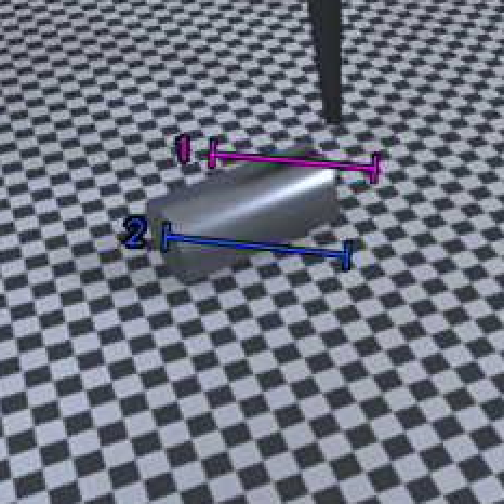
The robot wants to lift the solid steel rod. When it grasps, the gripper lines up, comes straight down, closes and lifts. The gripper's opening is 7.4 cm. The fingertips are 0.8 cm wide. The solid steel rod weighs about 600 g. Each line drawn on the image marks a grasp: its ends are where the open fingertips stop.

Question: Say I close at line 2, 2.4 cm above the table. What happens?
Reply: A finger hits the solid steel rod on the way in.
